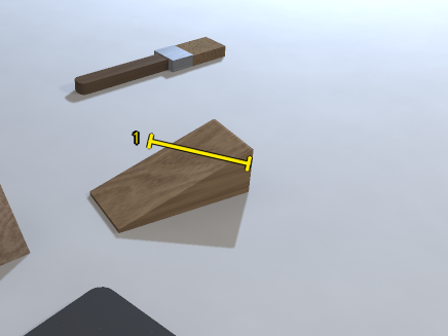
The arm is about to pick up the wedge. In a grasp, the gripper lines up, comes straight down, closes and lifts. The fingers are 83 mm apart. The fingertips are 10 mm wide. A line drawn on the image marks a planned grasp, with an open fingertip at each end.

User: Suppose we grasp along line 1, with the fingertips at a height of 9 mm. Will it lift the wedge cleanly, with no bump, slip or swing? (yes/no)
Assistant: no
